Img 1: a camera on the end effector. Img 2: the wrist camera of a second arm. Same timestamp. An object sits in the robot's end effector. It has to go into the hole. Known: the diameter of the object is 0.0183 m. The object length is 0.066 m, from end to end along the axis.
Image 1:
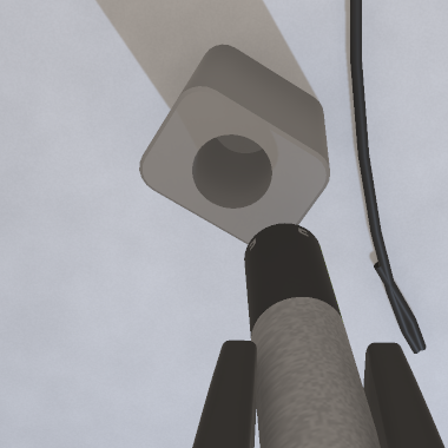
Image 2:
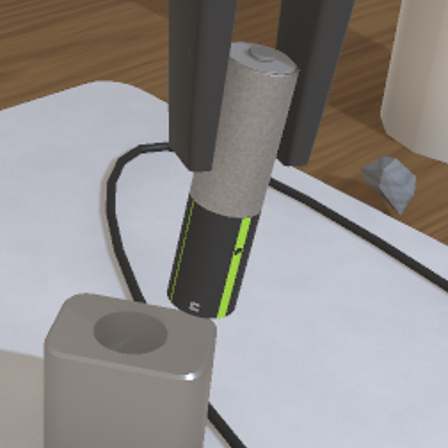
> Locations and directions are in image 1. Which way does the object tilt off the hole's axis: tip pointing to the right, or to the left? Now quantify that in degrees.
7° left
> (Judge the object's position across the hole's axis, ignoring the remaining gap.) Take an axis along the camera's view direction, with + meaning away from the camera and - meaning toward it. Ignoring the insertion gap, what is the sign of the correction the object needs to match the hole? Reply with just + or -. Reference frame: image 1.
-
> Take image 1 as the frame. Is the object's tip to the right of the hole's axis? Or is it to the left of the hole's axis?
Right
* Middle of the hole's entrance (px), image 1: x=232, y=172
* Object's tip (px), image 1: x=283, y=257
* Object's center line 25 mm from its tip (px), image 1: x=295, y=323
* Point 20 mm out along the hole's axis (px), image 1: x=223, y=207
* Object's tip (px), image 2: x=200, y=300
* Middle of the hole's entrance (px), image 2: x=130, y=332
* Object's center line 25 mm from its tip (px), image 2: x=222, y=214
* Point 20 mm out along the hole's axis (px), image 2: x=134, y=269
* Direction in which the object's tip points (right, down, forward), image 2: [-0.24, 0.76, 0.60]
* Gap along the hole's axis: 17.3 mm
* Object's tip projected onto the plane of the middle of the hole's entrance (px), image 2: x=195, y=354
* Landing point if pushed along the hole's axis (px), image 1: x=284, y=222
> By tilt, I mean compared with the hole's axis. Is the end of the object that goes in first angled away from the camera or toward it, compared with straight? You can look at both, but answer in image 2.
toward
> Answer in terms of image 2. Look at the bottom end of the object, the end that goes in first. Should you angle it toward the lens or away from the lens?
away
